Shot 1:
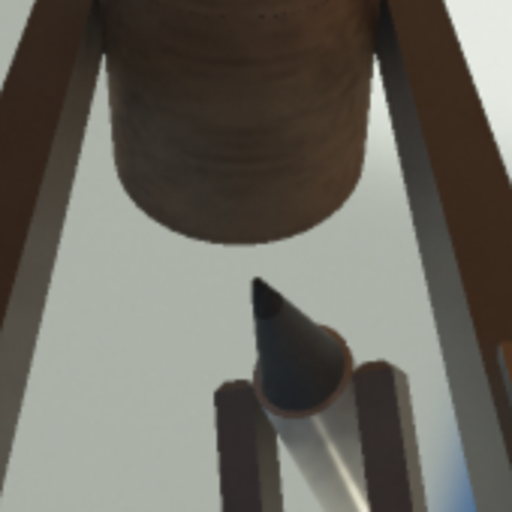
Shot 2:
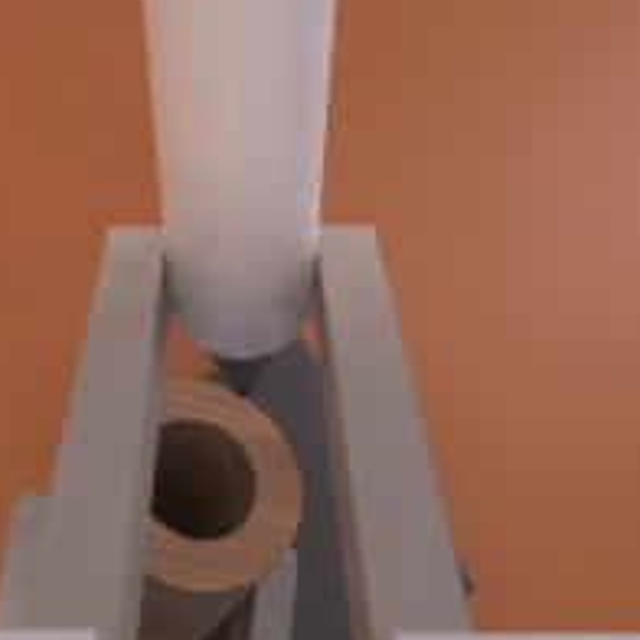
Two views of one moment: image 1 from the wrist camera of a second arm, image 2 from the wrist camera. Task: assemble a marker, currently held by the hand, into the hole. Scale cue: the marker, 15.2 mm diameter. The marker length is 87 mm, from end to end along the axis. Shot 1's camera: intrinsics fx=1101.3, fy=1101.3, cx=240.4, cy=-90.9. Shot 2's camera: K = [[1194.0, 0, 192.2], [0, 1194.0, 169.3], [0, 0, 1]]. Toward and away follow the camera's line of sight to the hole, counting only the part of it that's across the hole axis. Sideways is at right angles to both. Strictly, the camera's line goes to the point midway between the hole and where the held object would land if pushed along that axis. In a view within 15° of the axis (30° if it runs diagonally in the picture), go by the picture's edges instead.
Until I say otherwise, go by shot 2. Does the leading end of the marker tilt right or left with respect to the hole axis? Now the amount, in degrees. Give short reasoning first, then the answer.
Leading end at [242, 392]
50 mm back along its center line: [239, 111]
If it were straight, that would be at [428, 131]
The difference has a component of 161.1 px left
At about 11.23 px/mm, that's 161.1 / 11.23 = 14.3 mm
Its tail end leans asin(14.3 / 50) = 17° that way, so its leading end points right
Answer: 17° right
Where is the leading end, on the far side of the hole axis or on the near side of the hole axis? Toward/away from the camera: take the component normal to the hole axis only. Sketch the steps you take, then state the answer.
Shot 2: leading end at [242, 392], hole at [196, 478]
Shot 1: leading end at [256, 281], hole at [239, 143]
Let g be the gap along the axis, d the offset away from shot 2's camera, and s the offset to the right in shot 2
s ≈ -1.6 mm
In shot 2 it looks 11.2 mm out along the axis: 0.51 g + 0.86 d + 0.01 s = 11.2
In shot 1 it looks 18.4 mm out along the axis: 0.69 g - 0.64 d + 0.33 s = 18.4
Solving: g = 25.5 mm, d = -2.1 mm
Answer: near side
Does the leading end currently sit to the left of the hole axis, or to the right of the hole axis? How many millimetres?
1.6 mm left
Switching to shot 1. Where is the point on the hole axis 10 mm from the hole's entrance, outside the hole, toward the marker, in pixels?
[238, 198]
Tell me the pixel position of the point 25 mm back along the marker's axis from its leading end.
[310, 386]
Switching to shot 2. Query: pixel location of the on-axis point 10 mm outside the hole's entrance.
[220, 446]
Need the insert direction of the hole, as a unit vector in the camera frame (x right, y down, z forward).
[-0.30, 0.61, 0.74]
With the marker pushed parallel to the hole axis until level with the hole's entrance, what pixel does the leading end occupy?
[179, 481]
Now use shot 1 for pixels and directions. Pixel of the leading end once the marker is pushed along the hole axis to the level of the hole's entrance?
[258, 149]
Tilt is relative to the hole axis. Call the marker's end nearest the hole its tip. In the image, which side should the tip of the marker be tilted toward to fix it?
Right
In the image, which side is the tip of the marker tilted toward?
Left
